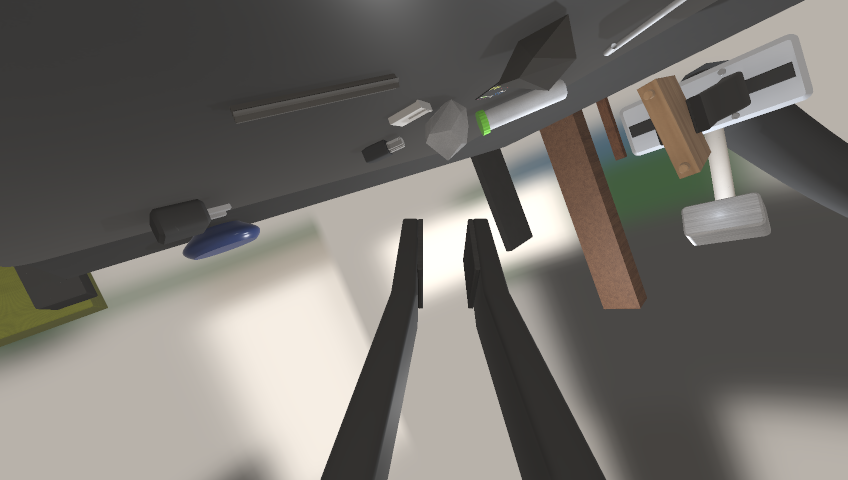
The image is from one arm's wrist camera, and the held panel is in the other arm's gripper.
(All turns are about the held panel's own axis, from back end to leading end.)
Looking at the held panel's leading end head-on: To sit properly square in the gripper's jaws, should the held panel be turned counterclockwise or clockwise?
clockwise
